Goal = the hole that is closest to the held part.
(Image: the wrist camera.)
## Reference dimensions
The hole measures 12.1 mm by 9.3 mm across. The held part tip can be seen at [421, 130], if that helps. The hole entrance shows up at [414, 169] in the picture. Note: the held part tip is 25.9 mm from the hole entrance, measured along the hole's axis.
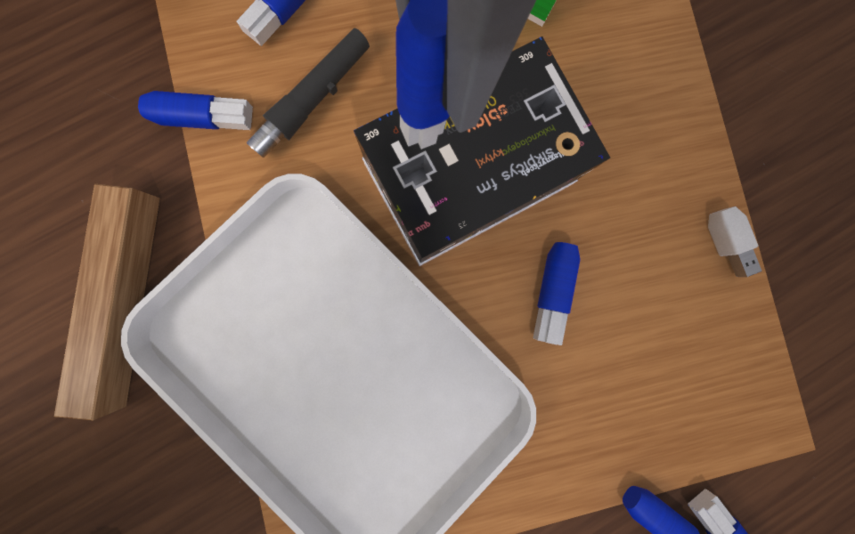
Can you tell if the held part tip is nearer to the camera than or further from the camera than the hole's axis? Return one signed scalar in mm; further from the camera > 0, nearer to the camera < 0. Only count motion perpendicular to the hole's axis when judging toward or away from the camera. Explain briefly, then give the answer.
Tip at [421, 130], hole at [414, 169]
Gap along the axis ≈ 25.9 mm
Pushed straight in, it lands at [419, 160]
Its miss has a component of 9.5 px further from the camera
Scale that way ≈ 2.58 px/mm
Offset = 9.5 / 2.58 = 3.7 mm
Final answer: 3.7

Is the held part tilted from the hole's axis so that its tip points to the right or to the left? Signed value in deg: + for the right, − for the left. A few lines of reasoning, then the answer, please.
Tip at [421, 130]
30 mm back along its center line: [429, 70]
If it were straight, that would be at [424, 72]
The difference has a component of 4.5 px to the right
At about 4.44 px/mm, that's 4.5 / 4.44 = 1.0 mm
Its upper end leans asin(1.0 / 30) = 2° that way, so its tip points to the left
Final answer: -2

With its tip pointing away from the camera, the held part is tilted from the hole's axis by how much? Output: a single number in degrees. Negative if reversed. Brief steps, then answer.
Tip at [421, 130]
30 mm back along its center line: [429, 70]
If it were straight, that would be at [424, 72]
The difference has a component of 1.7 px further from the camera
At about 4.29 px/mm, that's 1.7 / 4.29 = 0.4 mm
Its upper end leans asin(0.4 / 30) = 1° that way, so its tip points nearer to the camera
Final answer: -1

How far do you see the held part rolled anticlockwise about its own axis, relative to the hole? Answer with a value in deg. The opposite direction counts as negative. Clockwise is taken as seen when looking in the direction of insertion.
-5
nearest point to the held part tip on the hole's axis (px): [415, 141]
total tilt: 2°
